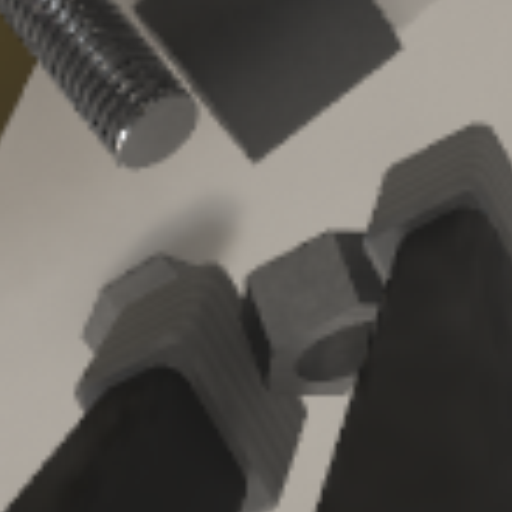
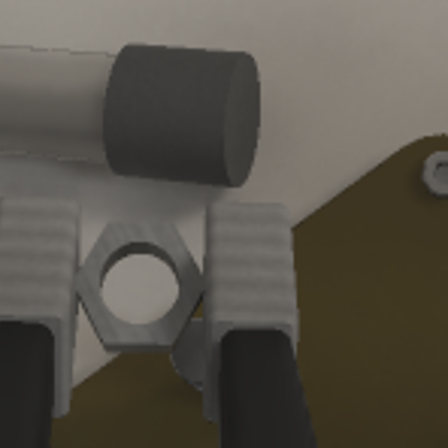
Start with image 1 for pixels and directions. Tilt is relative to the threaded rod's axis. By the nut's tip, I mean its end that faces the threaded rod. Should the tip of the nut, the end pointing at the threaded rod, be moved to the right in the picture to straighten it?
No
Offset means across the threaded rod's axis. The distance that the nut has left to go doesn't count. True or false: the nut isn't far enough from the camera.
False
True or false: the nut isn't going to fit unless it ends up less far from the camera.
True
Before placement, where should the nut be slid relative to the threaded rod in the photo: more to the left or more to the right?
It should be slid more to the left.
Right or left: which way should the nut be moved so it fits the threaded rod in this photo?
left
